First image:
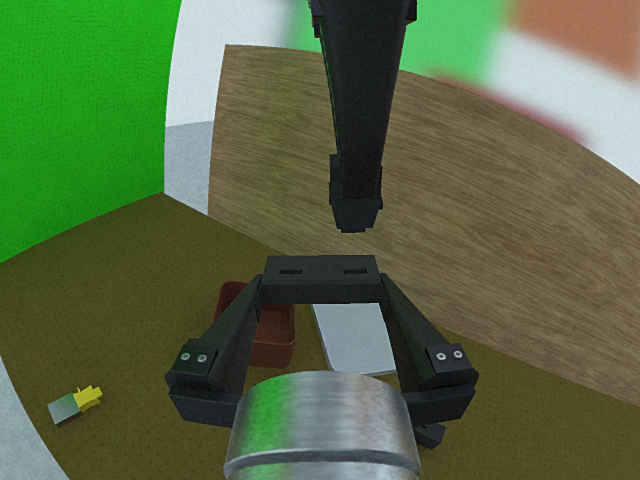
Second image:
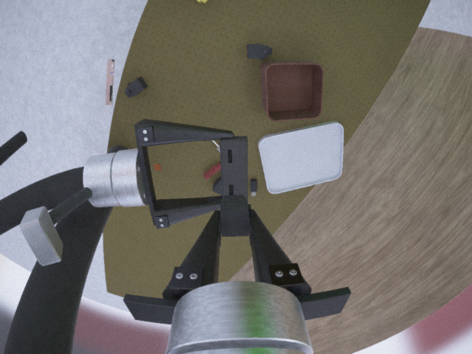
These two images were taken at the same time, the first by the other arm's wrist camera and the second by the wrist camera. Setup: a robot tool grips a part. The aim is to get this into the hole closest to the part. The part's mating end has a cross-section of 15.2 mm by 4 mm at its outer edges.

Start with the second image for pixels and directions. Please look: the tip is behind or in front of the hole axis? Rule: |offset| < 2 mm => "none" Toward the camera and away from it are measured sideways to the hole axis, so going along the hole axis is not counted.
in front
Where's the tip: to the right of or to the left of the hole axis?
right
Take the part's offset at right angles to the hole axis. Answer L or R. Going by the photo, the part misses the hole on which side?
R
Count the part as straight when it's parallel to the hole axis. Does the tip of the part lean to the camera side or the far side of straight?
It leans to the far side, by 2°.
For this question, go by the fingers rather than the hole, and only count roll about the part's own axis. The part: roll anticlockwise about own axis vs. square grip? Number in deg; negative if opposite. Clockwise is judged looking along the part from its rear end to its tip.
0
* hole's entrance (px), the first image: [355, 270]
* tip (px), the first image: [352, 231]
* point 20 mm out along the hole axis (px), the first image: [357, 245]
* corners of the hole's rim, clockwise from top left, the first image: [343, 268], [366, 268], [367, 272], [343, 273]
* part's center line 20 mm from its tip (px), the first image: [353, 202]
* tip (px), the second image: [234, 200]
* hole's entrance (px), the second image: [231, 190]
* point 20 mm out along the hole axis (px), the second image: [231, 198]
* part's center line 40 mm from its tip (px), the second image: [234, 221]
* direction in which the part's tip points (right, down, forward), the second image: [-0.02, -0.37, 0.93]
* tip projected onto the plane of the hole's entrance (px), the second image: [233, 188]
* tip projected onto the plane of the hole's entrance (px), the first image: [350, 267]
